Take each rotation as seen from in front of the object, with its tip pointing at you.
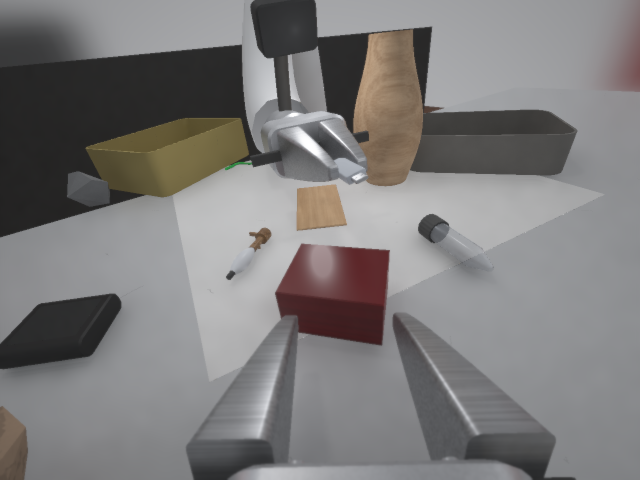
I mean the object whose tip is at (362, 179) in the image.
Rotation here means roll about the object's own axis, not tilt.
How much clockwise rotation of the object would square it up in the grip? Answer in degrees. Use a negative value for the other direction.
+14
